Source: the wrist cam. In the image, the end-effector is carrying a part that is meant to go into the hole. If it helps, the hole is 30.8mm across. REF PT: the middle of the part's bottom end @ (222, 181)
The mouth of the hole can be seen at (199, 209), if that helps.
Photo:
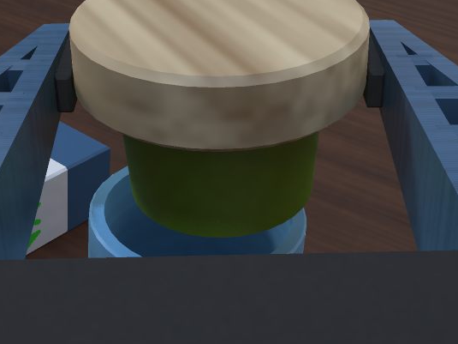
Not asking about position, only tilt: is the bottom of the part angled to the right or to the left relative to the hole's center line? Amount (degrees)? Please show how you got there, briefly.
Bottom at (222, 181)
20 mm back along its center line: (220, 66)
If it were straight, that would be at (232, 65)
The difference has a component of 11.9 px to the left
At about 6.89 px/mm, that's 11.9 / 6.89 = 1.7 mm
Its top leans asin(1.7 / 20) = 5° that way, so its bottom points to the right
=> 5° right

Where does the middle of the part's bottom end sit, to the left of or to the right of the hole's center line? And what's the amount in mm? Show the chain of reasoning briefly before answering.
Bottom at (222, 181), hole at (199, 209)
Gap along the axis ≈ 8.8 mm
Pushed straight in, it lands at (218, 228)
Its miss has a component of 20.4 px to the right
Scale that way ≈ 6.2 px/mm
Offset = 20.4 / 6.2 = 3.3 mm
=> 3.3 mm right

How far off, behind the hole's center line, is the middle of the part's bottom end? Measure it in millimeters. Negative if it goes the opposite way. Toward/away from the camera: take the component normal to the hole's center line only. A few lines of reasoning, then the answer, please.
Bottom at (222, 181), hole at (199, 209)
Gap along the axis ≈ 8.8 mm
Pushed straight in, it lands at (218, 228)
Its miss has a component of 17.5 px toward the viewer
Scale that way ≈ 3.68 px/mm
Offset = 17.5 / 3.68 = 4.8 mm
=> -4.8

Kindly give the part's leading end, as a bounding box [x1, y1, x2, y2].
[131, 135, 311, 237]

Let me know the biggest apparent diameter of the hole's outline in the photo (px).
189

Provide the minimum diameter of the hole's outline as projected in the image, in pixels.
110

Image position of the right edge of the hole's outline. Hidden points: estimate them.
(292, 216)

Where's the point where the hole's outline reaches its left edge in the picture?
(105, 201)

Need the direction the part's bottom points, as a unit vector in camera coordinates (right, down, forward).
[-0.01, 0.90, 0.43]
